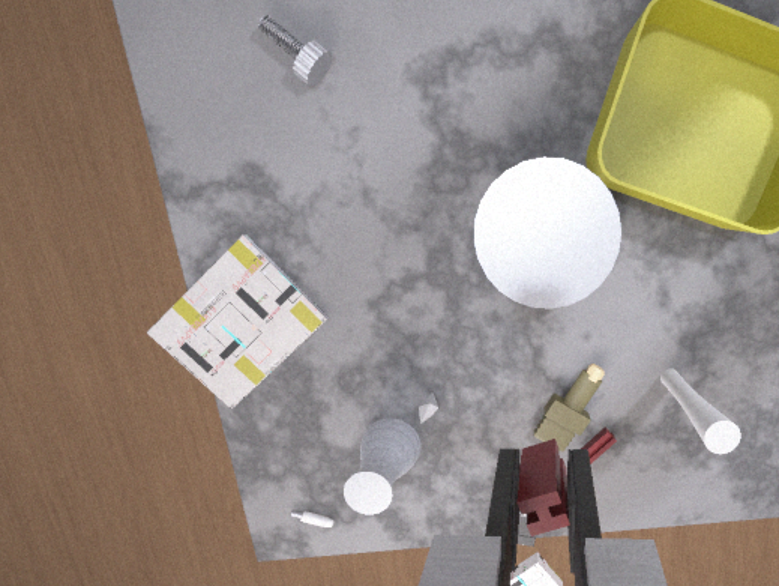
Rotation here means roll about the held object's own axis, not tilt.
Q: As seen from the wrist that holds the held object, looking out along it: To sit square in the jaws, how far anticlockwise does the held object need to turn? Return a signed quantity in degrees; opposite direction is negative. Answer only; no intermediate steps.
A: -20
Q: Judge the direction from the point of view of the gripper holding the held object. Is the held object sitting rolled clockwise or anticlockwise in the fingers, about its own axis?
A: Anticlockwise
